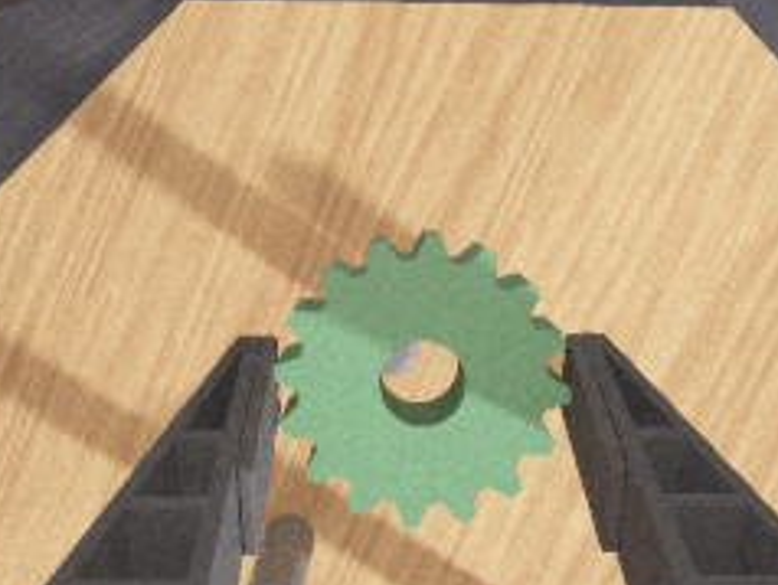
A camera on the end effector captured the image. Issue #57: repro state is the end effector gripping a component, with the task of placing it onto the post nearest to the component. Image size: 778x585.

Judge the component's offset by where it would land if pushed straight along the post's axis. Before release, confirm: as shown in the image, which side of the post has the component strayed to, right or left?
Right

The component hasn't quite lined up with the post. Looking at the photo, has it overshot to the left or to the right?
It has overshot to the right.

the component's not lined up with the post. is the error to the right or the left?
to the right
